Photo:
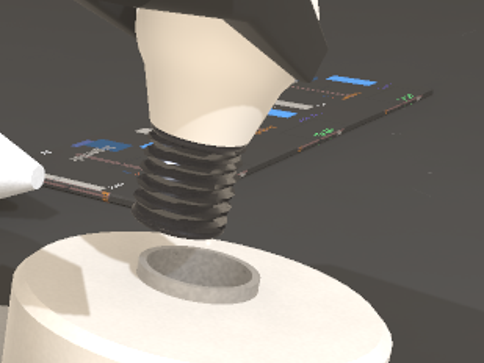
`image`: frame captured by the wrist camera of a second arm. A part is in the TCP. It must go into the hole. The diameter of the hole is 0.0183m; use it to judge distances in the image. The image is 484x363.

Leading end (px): [176, 222]
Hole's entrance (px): [199, 267]
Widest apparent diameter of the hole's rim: 107 px
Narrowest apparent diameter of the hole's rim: 35 px
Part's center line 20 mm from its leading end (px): [203, 112]
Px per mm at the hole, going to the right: 5.9
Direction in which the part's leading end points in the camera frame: [-0.17, 0.91, 0.37]
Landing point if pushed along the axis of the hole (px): [170, 256]

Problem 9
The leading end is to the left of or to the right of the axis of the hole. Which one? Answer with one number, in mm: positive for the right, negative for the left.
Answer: -5.1

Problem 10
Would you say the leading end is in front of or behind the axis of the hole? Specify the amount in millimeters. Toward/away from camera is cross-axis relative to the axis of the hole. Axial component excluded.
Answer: 2.6 mm behind

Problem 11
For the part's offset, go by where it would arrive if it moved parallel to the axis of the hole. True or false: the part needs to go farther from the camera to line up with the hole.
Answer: False

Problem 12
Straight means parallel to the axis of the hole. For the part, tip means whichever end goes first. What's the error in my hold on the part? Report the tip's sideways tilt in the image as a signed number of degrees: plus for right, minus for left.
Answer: -3.8°
